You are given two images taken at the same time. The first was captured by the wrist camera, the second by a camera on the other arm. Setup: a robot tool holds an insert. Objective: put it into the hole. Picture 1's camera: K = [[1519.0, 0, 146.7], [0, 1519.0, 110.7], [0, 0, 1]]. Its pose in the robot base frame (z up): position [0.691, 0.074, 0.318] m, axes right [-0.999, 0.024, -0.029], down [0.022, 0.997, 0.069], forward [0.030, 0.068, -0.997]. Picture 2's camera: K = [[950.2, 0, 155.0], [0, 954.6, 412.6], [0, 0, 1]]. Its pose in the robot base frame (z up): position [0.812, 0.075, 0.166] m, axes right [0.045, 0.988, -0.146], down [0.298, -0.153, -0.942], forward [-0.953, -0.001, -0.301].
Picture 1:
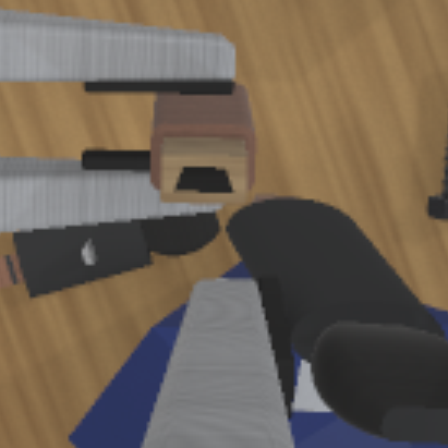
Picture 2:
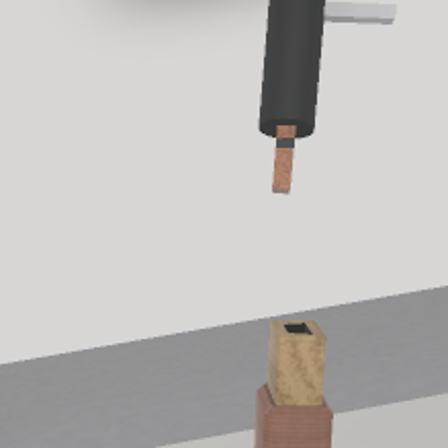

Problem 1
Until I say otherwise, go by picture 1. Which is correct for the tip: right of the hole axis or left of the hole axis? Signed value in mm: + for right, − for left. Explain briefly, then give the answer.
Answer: Tip at (274, 205), hole at (204, 179)
Gap along the axis ≈ 17.0 mm
Pushed straight in, it lands at (266, 165)
Its miss has a component of 63.5 px right
Scale that way ≈ 8.36 px/mm
Offset = 63.5 / 8.36 = 7.6 mm
So: 7.6
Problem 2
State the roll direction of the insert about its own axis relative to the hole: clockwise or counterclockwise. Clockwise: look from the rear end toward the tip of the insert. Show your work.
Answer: Across its tip, its midline runs from (246, 202) to (301, 207)
Matched to the hole, that would run from (246, 206) to (301, 204)
So it's rolled about 7° clockwise
So: clockwise
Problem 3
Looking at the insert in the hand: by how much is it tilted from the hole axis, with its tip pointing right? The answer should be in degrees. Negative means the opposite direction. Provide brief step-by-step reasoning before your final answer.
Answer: Tip at (274, 205)
50 mm back along its center line: (430, 425)
If it were straight, that would be at (311, 388)
The difference has a component of 115.0 px right
At about 13.04 px/mm, that's 115.0 / 13.04 = 8.8 mm
Its rear end leans asin(8.8 / 50) = 10° that way, so its tip points left
So: -10
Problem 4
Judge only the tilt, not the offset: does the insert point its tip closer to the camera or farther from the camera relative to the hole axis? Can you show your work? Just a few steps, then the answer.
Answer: Tip at (274, 205)
50 mm back along its center line: (430, 425)
If it were straight, that would be at (311, 388)
The difference has a component of 55.9 px farther from the camera
At about 12.08 px/mm, that's 55.9 / 12.08 = 4.6 mm
Its rear end leans asin(4.6 / 50) = 5° that way, so its tip points closer to the camera
So: closer
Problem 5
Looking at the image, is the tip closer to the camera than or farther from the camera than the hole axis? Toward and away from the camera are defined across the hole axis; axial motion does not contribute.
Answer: closer
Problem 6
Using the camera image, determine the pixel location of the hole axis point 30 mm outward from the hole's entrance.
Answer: (207, 258)
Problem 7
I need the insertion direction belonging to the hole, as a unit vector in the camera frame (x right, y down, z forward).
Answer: [0.02, -0.22, 0.98]
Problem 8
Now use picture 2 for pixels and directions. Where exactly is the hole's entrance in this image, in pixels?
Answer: (297, 328)
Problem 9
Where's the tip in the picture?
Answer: (281, 191)
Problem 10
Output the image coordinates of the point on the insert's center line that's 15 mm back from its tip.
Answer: (290, 74)
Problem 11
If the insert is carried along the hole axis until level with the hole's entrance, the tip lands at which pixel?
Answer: (275, 317)
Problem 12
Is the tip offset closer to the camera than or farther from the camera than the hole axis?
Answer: farther
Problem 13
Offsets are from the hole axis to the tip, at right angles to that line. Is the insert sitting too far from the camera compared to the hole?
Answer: Yes
